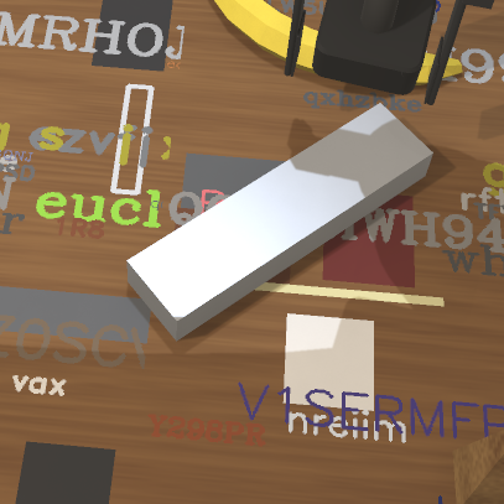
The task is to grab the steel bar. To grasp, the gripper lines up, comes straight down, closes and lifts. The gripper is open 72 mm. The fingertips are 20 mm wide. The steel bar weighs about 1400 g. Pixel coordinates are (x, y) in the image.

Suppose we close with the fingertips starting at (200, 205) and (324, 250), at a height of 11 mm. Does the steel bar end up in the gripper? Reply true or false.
false
